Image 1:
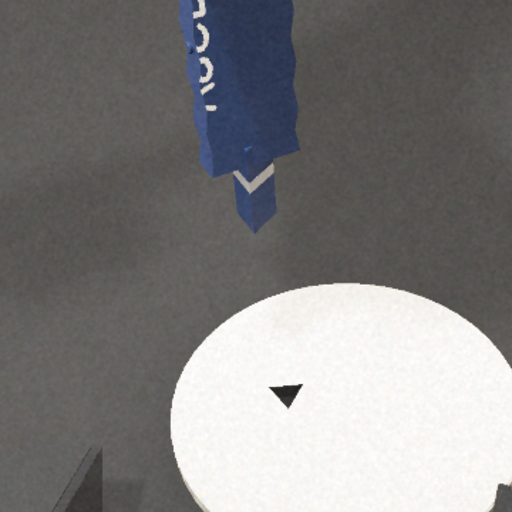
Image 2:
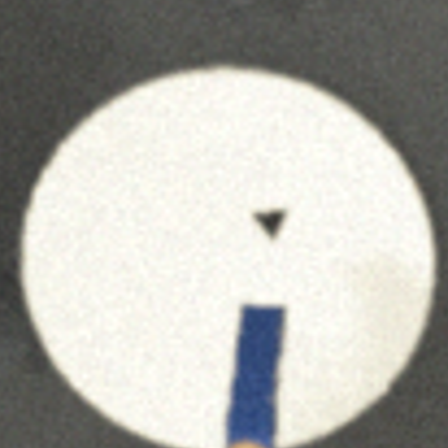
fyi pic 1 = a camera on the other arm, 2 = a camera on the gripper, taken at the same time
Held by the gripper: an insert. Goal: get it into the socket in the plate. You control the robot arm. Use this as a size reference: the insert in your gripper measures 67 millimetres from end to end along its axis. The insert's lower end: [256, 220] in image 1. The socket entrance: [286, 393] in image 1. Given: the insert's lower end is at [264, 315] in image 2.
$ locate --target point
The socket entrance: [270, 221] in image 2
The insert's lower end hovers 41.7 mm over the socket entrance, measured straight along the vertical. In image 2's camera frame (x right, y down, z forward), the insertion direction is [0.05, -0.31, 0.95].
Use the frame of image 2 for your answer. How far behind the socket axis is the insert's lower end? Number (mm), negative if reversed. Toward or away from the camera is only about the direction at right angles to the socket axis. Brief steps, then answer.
Image 2: leading end at [264, 315], socket at [270, 221]
Image 1: leading end at [256, 220], socket at [286, 393]
Let g be the gap along the axis, d the offset away from image 2's camera, and s the offset to the right in image 2
s ≈ 0.2 mm
In image 2 it looks 12.0 mm out along the axis: 0.35 g + 0.94 d = 12.0
In image 1 it looks 26.2 mm out along the axis: 0.64 g + 0.25 d + 0.72 s = 26.2
Solving: g = 41.8 mm, d = -2.8 mm
Final answer: -2.8
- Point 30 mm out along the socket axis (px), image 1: [277, 273]
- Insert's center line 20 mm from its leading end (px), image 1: [245, 102]
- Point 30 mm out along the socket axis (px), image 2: [264, 298]
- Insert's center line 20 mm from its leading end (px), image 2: [256, 388]
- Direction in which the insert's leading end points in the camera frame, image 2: [0.05, -0.31, 0.95]
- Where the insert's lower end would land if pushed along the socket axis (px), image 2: [273, 205]
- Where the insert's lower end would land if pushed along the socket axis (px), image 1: [273, 397]

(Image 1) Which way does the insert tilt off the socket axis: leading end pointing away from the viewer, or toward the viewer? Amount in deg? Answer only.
0°
